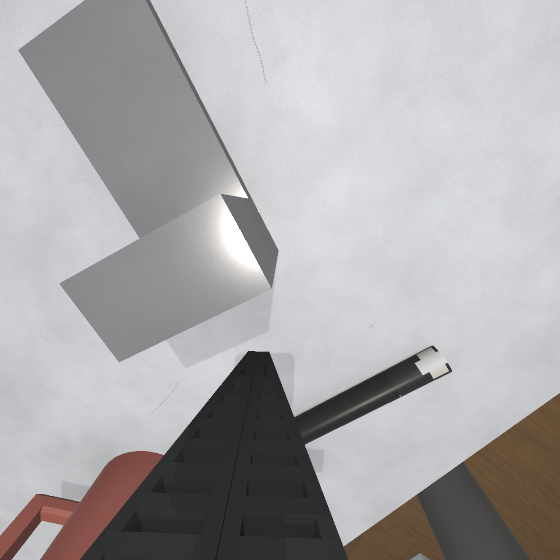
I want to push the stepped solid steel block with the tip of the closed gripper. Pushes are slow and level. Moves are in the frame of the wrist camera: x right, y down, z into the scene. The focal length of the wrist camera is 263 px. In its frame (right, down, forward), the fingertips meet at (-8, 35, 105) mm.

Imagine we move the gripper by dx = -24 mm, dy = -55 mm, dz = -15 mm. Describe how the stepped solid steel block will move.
It slides, and turns counterclockwise by about 5° (seen from above).
